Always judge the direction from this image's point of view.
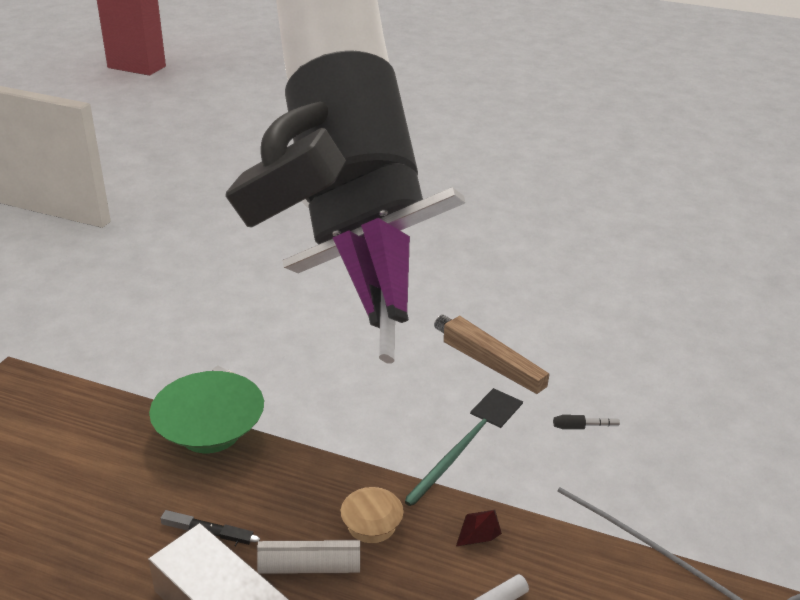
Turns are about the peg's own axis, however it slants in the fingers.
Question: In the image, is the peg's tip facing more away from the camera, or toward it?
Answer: Toward

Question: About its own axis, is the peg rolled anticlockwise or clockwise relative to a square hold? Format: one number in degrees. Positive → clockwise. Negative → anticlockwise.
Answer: -13.6
